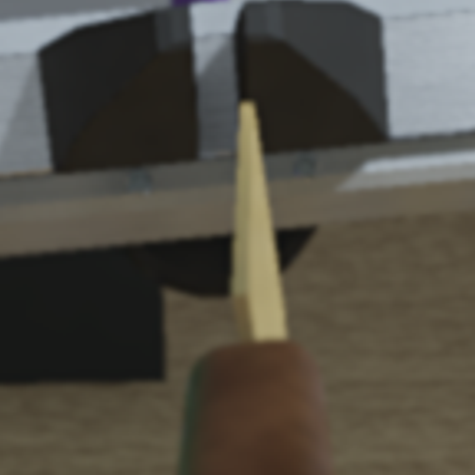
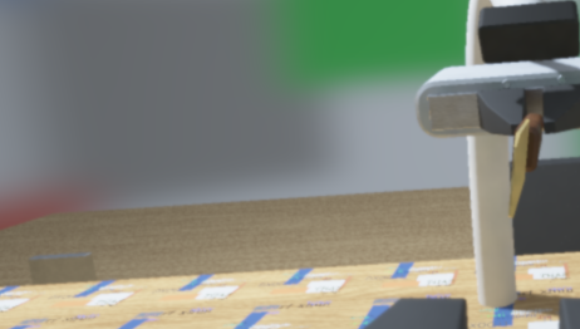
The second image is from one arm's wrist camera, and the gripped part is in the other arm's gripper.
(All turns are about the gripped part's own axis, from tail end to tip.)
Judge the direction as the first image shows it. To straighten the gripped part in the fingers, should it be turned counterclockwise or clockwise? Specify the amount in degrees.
clockwise, 9°
